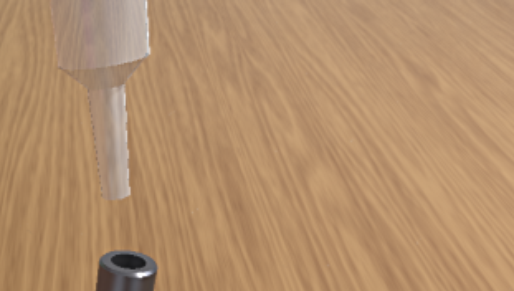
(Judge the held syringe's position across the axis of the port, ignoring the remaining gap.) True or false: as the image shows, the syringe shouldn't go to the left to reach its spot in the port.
True

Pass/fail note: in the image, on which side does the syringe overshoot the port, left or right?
Left

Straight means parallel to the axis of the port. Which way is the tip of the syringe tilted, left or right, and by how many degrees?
Right, 12 degrees
